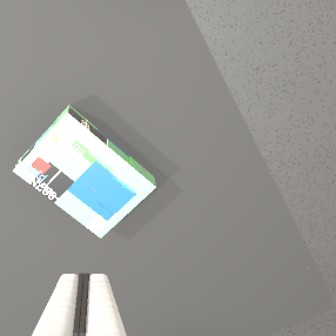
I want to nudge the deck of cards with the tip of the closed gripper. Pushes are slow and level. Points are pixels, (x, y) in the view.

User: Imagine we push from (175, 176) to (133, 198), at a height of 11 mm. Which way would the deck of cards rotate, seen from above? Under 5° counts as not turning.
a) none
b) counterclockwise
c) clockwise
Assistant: c
